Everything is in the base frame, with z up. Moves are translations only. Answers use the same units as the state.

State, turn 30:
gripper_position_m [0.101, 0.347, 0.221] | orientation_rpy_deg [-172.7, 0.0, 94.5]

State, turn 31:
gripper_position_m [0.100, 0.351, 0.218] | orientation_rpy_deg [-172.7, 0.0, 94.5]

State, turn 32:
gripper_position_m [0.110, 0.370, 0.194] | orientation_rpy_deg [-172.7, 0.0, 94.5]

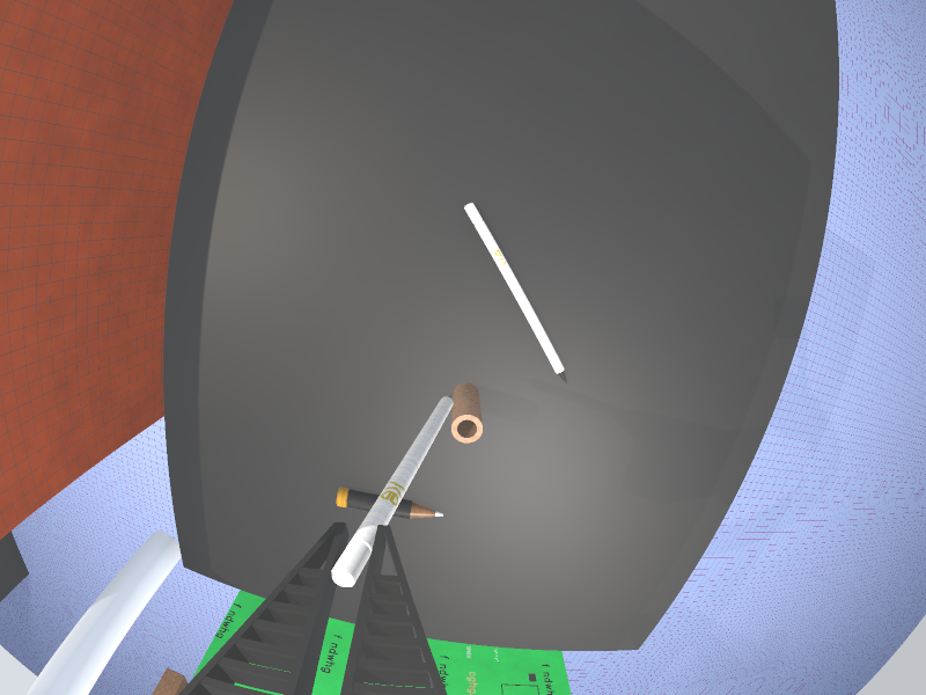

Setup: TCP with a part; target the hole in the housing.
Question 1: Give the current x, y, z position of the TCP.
[0.110, 0.370, 0.194]

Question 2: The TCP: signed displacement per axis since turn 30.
[0.009, 0.023, -0.027]

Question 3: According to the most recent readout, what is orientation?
[-172.7, 0.0, 94.5]

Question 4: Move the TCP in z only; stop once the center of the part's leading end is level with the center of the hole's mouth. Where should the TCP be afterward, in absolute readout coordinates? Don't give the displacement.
[0.110, 0.370, 0.183]
